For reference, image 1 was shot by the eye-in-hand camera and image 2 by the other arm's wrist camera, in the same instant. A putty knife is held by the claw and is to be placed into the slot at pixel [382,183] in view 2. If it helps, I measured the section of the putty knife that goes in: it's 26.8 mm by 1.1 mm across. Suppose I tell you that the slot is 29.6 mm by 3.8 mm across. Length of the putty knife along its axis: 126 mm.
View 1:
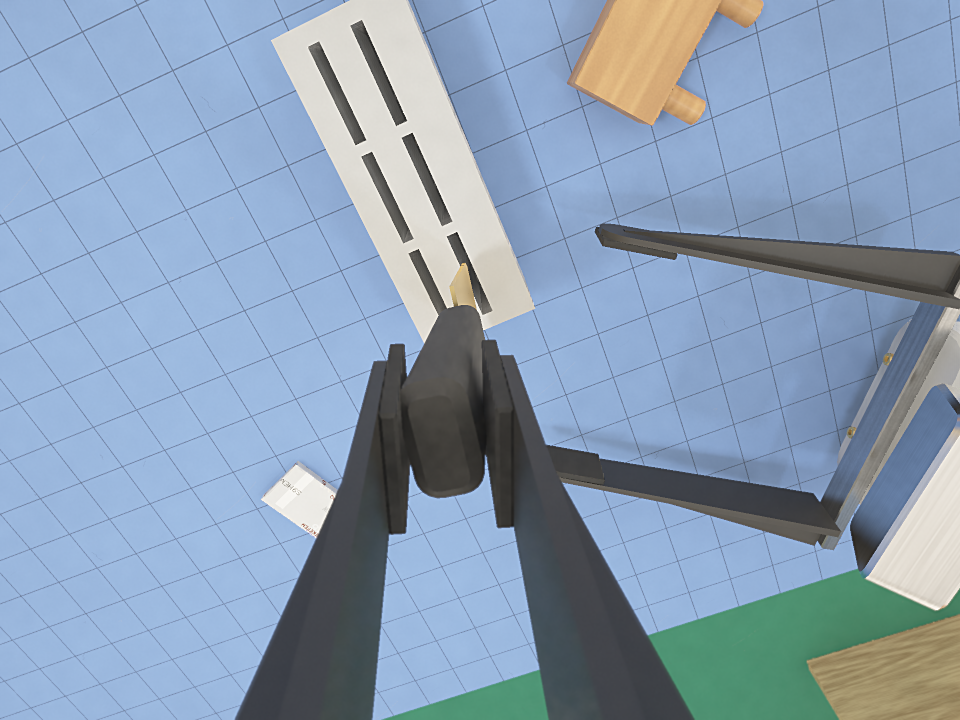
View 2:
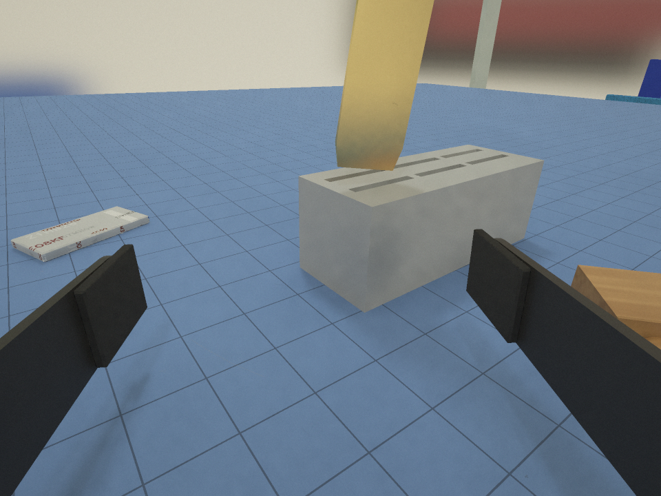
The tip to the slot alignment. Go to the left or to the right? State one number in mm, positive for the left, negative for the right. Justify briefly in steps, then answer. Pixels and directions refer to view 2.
Tip at (366, 168), slot at (382, 183)
Gap along the axis ≈ 5.9 mm
Pushed straight in, it lands at (365, 185)
Its miss has a component of 17.7 px to the left
Scale that way ≈ 2.83 px/mm
Offset = 17.7 / 2.83 = 6.3 mm
Answer: -6.3
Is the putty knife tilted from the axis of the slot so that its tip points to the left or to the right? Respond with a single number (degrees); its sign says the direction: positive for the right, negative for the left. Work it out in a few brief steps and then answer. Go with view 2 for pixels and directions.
Tip at (366, 168)
30 mm back along its center line: (383, 75)
If it were straight, that would be at (371, 74)
The difference has a component of 11.2 px to the right
At about 3.18 px/mm, that's 11.2 / 3.18 = 3.5 mm
Its tail end leans asin(3.5 / 30) = 7° that way, so its tip points to the left
Answer: -7
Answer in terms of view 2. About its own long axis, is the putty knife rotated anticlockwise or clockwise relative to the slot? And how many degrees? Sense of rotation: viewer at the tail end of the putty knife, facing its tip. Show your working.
Across its tip, its midline runs from (338, 166) to (391, 170)
Matched to the slot, that would run from (342, 168) to (387, 169)
So it's rolled about 11° clockwise
Answer: 11° clockwise
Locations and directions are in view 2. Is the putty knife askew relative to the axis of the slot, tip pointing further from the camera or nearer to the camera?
nearer
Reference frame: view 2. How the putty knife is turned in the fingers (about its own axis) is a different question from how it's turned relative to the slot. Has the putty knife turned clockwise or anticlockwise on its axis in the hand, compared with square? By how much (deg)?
11° anticlockwise
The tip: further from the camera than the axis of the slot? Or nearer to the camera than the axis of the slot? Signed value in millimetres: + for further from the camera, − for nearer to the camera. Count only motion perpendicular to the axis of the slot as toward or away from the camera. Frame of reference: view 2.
-3.6
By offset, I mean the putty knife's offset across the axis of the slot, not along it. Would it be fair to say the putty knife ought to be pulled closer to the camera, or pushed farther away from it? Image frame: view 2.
pushed
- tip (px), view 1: (474, 300)
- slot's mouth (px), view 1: (470, 274)
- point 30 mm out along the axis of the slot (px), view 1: (472, 302)
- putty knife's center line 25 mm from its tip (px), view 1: (470, 314)
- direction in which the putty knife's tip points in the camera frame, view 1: [0.03, -0.25, 0.97]
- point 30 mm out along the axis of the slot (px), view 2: (390, 94)
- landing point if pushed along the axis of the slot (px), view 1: (473, 295)
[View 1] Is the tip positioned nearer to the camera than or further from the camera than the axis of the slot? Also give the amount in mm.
7.2 mm further
